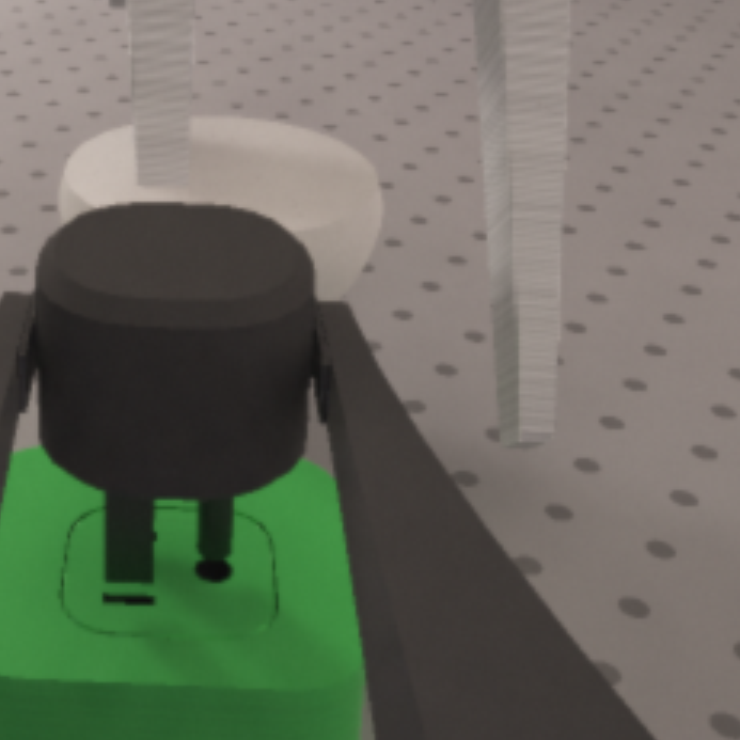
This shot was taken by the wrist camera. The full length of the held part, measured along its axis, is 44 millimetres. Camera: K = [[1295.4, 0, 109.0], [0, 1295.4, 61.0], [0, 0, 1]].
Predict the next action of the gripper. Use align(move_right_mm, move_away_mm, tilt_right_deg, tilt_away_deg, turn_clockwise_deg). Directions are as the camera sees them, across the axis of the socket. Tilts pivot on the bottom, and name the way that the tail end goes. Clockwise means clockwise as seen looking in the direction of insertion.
align(0.0, 0.0, 0, 0, 0)
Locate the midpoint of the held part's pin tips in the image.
[169, 549]
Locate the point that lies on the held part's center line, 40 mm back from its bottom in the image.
[174, 276]
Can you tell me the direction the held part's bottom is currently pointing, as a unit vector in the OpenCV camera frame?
[0.00, 0.95, 0.30]
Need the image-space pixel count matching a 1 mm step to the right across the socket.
7.5
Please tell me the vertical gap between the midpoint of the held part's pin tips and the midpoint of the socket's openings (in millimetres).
2.8 mm
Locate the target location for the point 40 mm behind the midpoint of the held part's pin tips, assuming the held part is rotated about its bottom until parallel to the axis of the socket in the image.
[174, 276]
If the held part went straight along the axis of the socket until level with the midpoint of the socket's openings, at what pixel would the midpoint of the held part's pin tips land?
[169, 567]
